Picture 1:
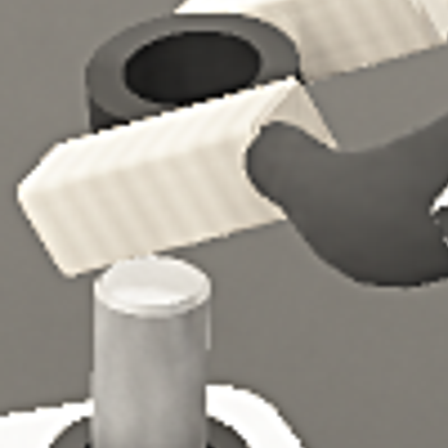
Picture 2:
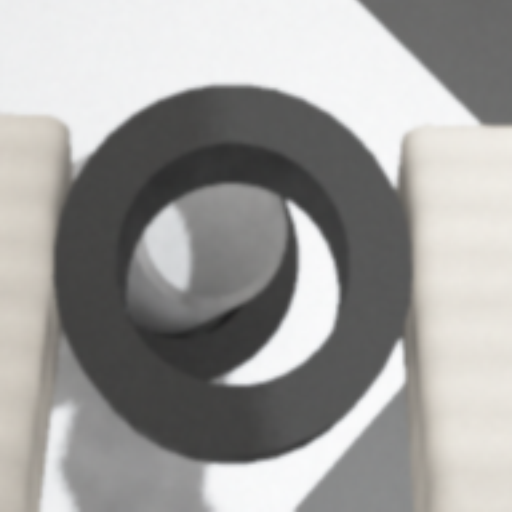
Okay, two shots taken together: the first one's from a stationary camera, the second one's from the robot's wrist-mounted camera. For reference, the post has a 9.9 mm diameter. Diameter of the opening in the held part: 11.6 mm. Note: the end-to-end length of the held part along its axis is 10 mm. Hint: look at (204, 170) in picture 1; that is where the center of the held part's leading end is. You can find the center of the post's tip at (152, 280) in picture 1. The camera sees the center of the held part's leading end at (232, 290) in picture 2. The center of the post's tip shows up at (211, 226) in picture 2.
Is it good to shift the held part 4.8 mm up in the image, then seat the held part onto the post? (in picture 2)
No. Tilt the held part's rear end 7.9 degrees right and 3.6 degrees down in the image, pivoting on its leading end. Then make that move, and push it straight on.
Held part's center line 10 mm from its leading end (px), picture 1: (192, 69)
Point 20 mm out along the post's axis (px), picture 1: (156, 70)
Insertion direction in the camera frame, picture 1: [-0.07, 0.89, 0.44]
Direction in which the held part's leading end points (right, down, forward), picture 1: [0.04, 0.84, 0.54]
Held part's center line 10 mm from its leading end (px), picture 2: (232, 260)
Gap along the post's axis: 11.9 mm
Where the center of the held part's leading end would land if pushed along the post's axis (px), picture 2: (204, 306)
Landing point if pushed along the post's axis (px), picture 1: (201, 294)
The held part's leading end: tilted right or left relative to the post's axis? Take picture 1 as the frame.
Right
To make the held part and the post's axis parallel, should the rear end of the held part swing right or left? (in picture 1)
Right
